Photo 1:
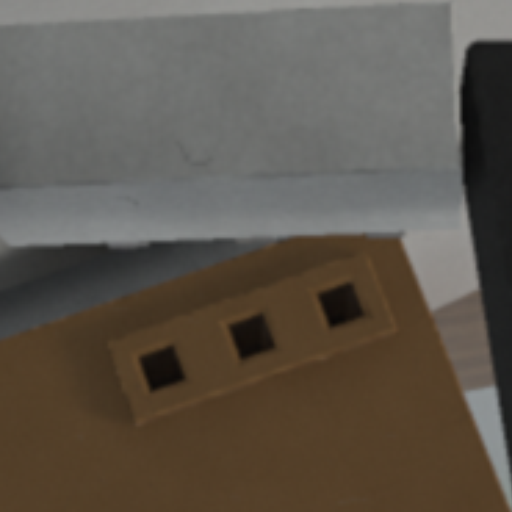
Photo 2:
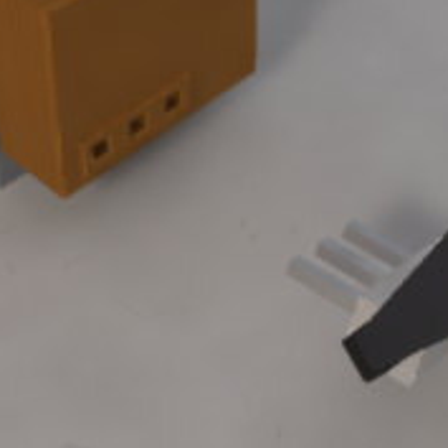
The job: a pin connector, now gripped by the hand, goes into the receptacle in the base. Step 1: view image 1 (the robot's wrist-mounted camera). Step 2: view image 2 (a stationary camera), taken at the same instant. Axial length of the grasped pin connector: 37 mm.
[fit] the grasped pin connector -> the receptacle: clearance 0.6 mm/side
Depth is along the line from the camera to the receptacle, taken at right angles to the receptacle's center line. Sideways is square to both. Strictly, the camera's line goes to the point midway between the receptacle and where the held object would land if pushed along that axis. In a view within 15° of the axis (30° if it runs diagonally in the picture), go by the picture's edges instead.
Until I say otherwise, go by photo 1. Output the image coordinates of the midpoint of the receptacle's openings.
(251, 335)
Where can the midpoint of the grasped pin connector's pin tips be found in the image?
(256, 223)
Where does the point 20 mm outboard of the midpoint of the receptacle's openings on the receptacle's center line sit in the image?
(253, 299)
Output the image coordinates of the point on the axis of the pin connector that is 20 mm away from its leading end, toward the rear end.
(231, 161)
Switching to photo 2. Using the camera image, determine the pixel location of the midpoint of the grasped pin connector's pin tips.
(320, 245)
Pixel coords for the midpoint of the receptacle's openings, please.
(139, 126)
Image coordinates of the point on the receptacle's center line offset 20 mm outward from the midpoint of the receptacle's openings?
(196, 166)
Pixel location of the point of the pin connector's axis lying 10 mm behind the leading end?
(357, 267)
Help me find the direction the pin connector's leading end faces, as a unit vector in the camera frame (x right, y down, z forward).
[-0.82, -0.41, 0.40]
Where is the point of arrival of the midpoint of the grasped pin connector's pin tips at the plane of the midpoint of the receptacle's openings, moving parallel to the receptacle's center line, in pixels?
(142, 119)
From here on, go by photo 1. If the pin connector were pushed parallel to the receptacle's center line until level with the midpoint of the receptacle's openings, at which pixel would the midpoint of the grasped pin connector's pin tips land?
(249, 350)
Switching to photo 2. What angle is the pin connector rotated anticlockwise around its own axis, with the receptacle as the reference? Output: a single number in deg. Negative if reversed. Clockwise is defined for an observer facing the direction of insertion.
-20
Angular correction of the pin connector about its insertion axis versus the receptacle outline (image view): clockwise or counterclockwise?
counterclockwise
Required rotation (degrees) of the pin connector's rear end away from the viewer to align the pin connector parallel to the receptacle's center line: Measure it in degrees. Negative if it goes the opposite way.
-5
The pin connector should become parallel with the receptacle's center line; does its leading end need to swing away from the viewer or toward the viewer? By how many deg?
5° away
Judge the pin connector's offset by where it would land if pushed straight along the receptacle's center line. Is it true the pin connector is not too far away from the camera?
Yes
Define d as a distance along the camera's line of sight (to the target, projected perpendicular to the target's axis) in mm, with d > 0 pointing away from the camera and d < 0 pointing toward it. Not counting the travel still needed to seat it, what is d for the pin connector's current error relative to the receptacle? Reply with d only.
-0.9
